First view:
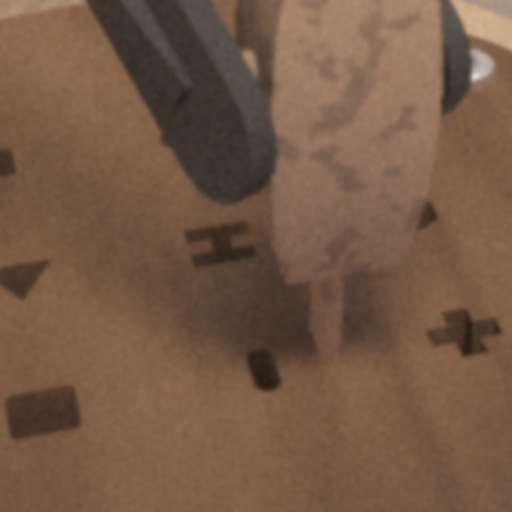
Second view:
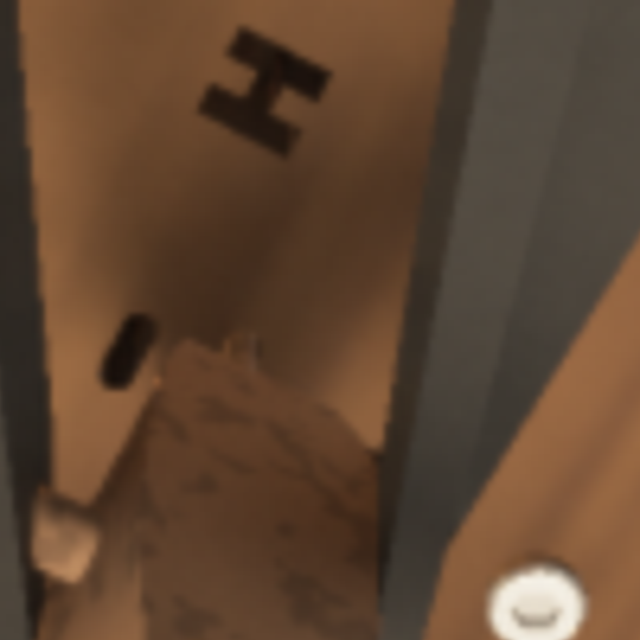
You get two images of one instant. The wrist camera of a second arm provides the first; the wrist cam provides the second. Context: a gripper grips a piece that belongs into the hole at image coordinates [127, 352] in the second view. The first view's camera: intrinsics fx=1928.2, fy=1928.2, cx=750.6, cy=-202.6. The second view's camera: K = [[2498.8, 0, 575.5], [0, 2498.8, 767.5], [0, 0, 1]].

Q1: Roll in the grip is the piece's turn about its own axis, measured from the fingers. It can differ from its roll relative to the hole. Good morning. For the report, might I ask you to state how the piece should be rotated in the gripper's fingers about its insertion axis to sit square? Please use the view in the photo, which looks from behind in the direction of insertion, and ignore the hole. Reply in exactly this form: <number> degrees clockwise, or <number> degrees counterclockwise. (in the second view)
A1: 23 degrees counterclockwise

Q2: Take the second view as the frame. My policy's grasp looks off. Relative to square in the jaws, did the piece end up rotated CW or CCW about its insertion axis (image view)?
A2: CW

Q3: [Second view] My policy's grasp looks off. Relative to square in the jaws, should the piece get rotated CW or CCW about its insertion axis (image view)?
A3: CCW

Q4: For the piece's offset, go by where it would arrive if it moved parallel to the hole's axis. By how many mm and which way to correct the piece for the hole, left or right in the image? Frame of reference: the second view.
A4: 5 mm left

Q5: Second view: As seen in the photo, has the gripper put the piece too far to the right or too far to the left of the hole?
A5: It has put it too far to the right.

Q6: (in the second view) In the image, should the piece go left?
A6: Yes
